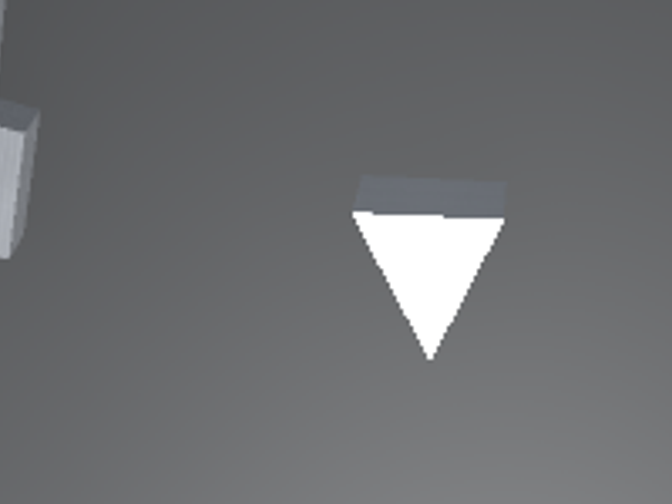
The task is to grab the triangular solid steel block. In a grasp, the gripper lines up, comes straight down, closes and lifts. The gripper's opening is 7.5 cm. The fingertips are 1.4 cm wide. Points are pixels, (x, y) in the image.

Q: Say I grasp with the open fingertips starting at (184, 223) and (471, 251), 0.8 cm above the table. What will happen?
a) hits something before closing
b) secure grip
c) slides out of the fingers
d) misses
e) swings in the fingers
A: a
